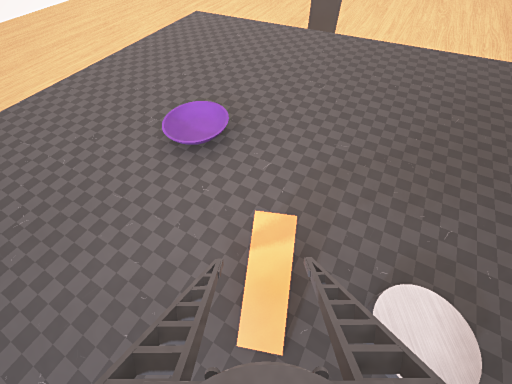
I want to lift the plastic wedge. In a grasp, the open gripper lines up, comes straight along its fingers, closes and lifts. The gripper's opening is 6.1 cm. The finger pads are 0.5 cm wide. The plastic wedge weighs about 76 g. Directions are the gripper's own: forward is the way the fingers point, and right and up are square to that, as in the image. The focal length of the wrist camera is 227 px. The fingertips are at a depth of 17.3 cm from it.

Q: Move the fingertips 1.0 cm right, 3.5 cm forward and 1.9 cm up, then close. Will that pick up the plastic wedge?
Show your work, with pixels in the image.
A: Open fingertips: (239, 221) and (307, 219)
Their height above the table: 3.3 cm
Way in: clear.
The fingers overlap it by 1.9 cm from their tips.
Width at the pads: 3.6 cm
Once gripped, the pads press on it about 5° from head-on.
Weight: about 76 g
Center of mass: (270, 265)
The pads can hold that.
Answer: Yes.

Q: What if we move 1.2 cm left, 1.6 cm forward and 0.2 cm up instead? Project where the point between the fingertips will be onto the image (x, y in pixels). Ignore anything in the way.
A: (249, 248)

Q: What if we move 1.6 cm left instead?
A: (242, 261)

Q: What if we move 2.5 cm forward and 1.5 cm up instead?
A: (262, 229)

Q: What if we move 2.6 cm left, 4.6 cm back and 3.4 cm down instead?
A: (223, 352)
